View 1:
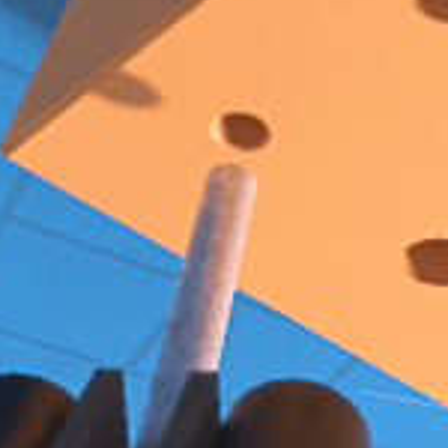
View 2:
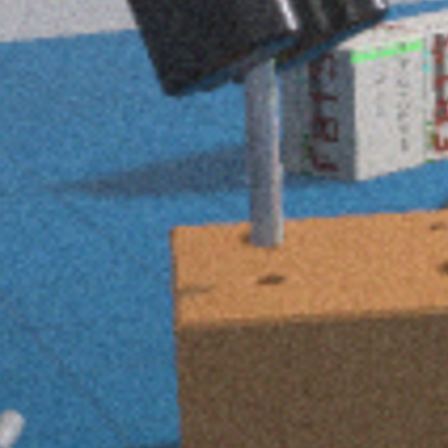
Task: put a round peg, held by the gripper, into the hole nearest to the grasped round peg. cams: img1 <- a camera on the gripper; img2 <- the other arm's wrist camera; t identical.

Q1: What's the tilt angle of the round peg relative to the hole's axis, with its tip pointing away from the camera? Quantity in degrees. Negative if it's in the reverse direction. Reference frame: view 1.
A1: 0
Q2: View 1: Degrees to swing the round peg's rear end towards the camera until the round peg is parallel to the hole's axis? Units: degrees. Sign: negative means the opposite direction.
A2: 0
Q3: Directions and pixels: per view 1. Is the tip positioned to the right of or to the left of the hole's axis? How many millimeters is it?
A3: 0 mm
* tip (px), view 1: [232, 174]
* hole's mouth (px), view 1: [241, 132]
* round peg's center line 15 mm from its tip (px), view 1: [196, 326]
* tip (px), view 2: [267, 247]
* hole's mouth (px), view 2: [267, 280]
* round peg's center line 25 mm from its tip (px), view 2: [259, 71]
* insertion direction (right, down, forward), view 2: [0.06, 0.94, 0.33]
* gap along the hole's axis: 5 mm
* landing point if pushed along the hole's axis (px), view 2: [269, 280]
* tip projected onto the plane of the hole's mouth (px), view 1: [242, 134]
